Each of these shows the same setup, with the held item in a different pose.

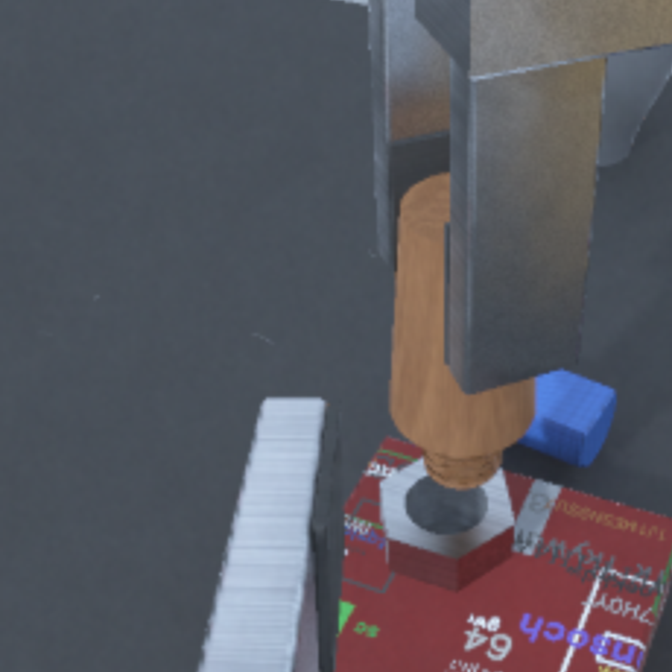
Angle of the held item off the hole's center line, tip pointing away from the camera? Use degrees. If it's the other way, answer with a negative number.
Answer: 0
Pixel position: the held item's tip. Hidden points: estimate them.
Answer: (461, 461)

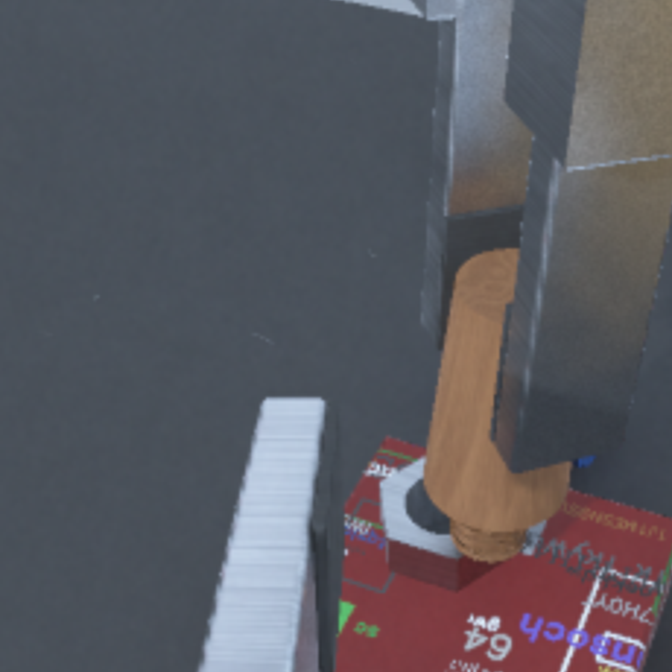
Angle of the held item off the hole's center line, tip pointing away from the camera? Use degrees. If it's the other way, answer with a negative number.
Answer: -2
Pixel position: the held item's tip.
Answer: (488, 534)
